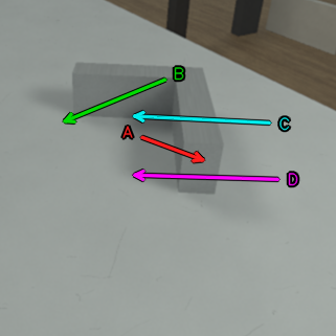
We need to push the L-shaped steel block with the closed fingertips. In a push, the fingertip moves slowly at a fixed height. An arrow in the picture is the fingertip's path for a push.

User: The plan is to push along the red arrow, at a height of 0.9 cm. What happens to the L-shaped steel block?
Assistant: It slides, and turns counterclockwise by about 20° (seen from above).

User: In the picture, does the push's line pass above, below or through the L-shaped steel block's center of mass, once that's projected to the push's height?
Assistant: Below it

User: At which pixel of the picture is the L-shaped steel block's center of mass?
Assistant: (161, 108)

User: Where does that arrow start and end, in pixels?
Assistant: From (142, 137) to (202, 159)
